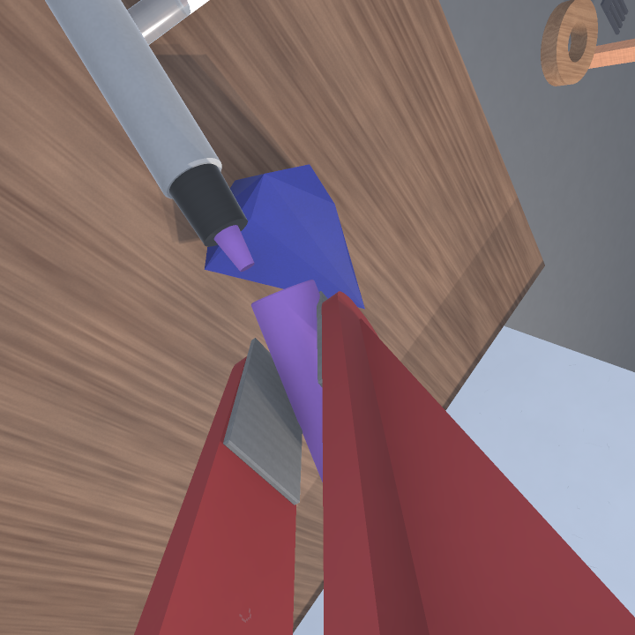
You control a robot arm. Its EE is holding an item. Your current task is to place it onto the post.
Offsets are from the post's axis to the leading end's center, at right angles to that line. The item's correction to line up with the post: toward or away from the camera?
Toward
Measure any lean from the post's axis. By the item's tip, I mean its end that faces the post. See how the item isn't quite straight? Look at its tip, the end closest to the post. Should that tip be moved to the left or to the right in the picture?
Left
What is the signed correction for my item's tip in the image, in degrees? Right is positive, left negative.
-10°
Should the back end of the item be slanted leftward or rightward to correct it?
It should be slanted rightward.
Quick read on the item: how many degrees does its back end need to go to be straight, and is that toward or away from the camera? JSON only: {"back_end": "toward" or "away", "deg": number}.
{"back_end": "toward", "deg": 4}
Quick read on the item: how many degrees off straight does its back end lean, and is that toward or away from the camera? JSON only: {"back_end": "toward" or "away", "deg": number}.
{"back_end": "away", "deg": 4}
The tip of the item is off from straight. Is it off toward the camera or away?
toward
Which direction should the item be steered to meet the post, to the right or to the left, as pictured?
It should be steered to the left.
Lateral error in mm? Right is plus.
4 mm
